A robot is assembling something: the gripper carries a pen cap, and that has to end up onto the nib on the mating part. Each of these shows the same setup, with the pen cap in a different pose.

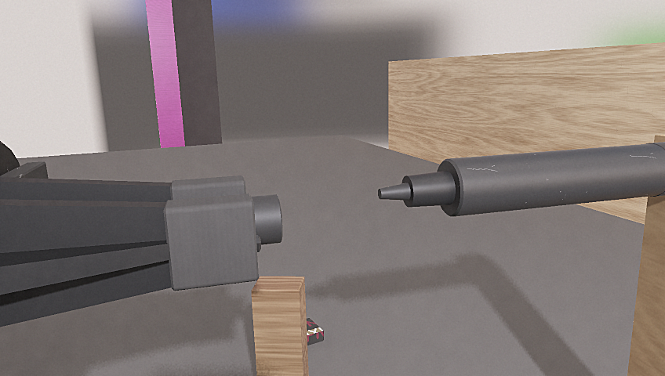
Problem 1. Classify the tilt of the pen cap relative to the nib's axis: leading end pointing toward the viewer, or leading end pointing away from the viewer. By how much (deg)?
0°
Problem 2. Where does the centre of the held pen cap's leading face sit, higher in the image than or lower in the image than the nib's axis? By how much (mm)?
3.9 mm lower
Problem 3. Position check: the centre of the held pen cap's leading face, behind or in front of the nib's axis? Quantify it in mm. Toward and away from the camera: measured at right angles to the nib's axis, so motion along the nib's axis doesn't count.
4.1 mm behind
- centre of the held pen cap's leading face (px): x=278, y=218

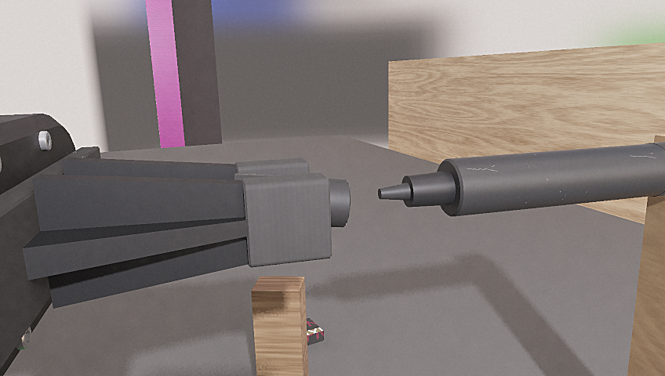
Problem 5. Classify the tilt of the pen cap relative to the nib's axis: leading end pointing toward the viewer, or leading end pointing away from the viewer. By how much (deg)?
0°
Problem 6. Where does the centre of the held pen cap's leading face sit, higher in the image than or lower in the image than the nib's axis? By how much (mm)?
1.6 mm lower
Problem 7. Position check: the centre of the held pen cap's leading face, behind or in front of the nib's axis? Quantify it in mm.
0.4 mm behind
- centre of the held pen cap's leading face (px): x=344, y=203

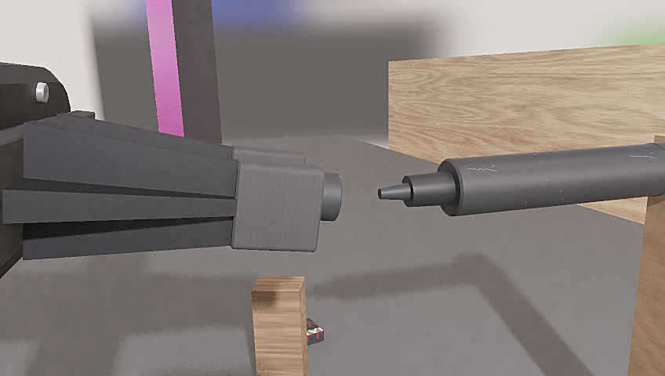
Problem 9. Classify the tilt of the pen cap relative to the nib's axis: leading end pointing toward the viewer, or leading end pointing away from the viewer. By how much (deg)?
2° away
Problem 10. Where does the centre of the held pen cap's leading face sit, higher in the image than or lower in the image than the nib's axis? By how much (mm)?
0.2 mm higher
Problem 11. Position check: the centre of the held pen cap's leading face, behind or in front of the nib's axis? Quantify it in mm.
0.1 mm in front
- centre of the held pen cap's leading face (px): x=335, y=196

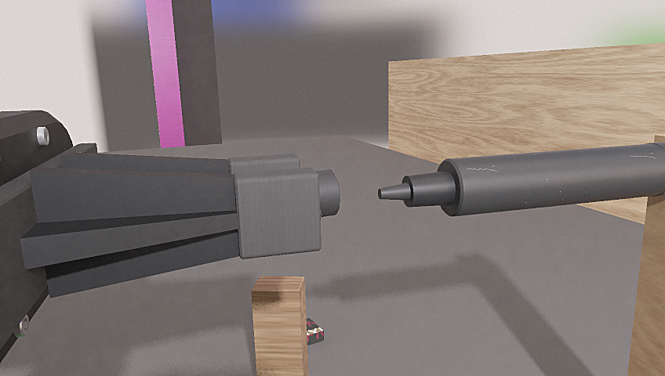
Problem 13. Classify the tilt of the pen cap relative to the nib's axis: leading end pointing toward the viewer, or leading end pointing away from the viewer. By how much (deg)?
6° away
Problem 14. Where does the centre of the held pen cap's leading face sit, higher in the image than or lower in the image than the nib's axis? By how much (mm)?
1.6 mm higher
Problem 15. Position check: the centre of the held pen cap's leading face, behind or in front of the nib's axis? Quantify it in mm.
6.4 mm behind
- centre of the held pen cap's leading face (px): x=332, y=192

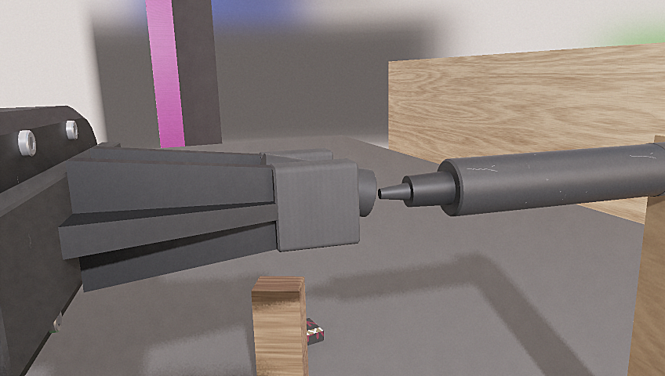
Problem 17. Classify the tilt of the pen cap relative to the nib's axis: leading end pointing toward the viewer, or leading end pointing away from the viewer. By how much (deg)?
3° away
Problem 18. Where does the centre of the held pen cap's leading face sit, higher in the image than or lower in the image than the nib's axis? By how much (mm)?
0.4 mm higher
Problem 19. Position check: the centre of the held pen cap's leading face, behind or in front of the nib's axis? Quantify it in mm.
0.1 mm in front
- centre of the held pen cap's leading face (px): x=367, y=193

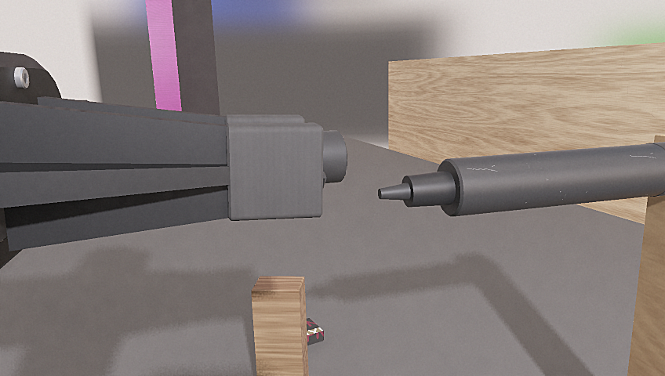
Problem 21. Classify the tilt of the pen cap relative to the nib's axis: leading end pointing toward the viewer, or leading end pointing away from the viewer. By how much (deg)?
7° away
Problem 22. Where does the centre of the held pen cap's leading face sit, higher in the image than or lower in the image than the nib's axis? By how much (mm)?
10.3 mm higher
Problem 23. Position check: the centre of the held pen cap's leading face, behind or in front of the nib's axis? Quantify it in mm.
7.6 mm in front
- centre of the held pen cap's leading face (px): x=338, y=156

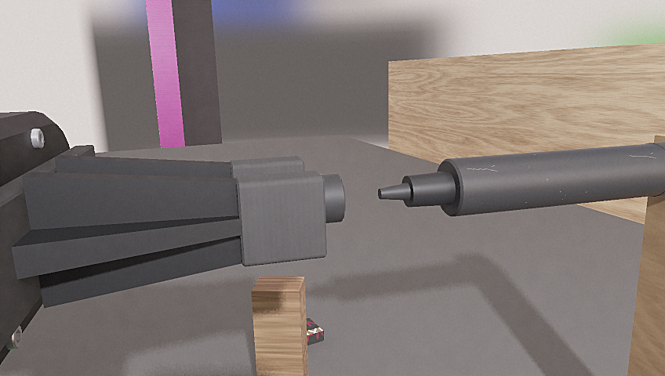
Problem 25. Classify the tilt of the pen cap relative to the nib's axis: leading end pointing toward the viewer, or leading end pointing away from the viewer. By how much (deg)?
0°
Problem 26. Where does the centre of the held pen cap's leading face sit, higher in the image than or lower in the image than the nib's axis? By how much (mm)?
0.0 mm
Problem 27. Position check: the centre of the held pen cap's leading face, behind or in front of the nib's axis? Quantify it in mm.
0.0 mm
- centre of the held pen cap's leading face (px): x=339, y=197

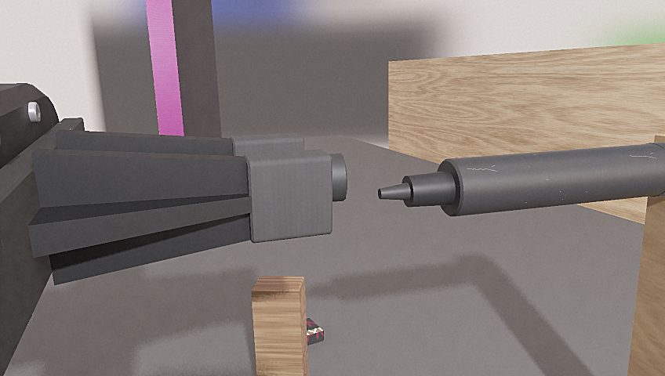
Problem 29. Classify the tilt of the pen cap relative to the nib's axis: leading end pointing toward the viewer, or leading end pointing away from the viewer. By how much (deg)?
5° toward
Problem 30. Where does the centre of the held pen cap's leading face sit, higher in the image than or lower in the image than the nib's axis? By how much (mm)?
5.3 mm higher
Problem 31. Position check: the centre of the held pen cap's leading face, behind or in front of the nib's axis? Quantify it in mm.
0.3 mm behind
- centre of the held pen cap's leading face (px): x=342, y=176
